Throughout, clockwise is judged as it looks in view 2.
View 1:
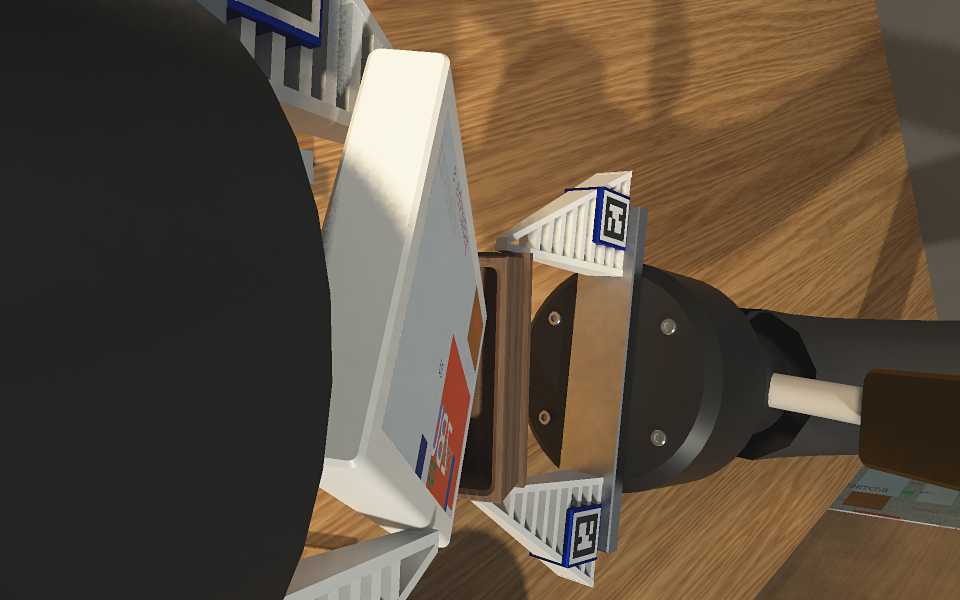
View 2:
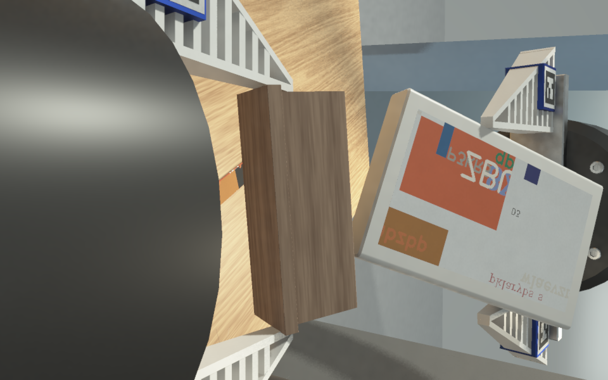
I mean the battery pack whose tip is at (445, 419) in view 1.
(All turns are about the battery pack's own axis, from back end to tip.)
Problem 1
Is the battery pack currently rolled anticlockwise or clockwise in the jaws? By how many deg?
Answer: Anticlockwise, 5°

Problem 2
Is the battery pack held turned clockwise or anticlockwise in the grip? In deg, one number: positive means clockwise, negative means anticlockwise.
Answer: -5
